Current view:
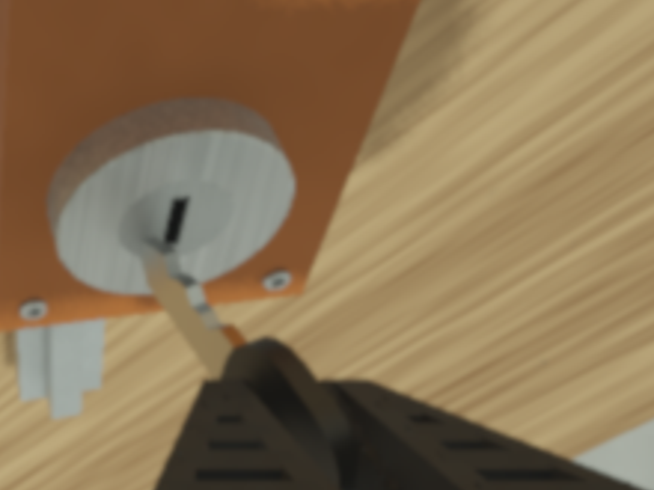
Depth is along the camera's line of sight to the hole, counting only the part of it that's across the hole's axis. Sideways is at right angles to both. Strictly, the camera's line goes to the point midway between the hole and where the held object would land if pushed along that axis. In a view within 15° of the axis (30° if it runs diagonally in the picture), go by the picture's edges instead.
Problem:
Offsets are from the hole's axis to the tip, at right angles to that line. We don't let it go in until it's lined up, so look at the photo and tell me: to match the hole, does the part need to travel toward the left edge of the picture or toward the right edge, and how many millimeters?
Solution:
Toward the right edge, 4.3 mm

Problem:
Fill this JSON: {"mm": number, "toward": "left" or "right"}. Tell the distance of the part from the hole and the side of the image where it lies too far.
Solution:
{"mm": 4.3, "toward": "left"}

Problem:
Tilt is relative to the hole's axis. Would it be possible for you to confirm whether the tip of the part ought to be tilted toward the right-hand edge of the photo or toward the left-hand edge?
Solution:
It ought to be tilted toward the right-hand edge.

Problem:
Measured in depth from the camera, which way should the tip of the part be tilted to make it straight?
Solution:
Away from the camera

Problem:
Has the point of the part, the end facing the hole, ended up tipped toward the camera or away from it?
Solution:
Toward the camera

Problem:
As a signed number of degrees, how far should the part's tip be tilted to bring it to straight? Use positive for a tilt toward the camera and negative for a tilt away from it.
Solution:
-5.8°

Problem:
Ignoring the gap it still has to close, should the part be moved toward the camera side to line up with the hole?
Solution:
Yes
